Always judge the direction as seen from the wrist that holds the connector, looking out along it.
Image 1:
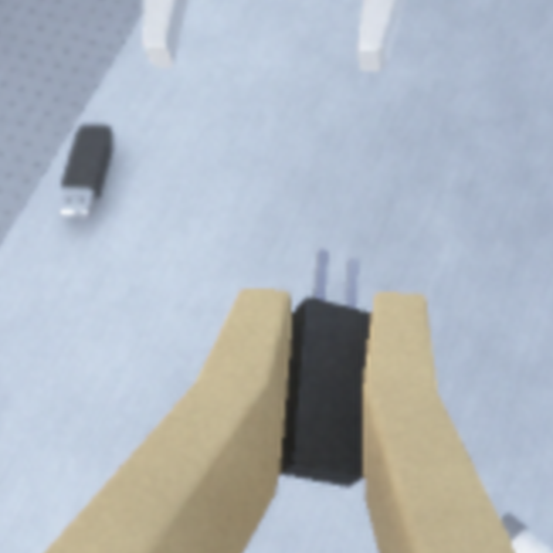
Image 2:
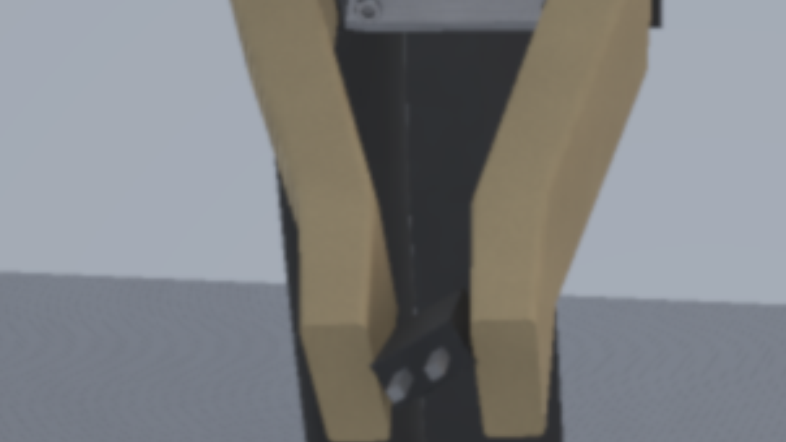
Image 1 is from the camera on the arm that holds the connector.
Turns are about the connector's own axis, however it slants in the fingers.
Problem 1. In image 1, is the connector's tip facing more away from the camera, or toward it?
away

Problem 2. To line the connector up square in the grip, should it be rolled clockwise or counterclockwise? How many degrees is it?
counterclockwise, 27.6 degrees

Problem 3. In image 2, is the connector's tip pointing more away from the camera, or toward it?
toward
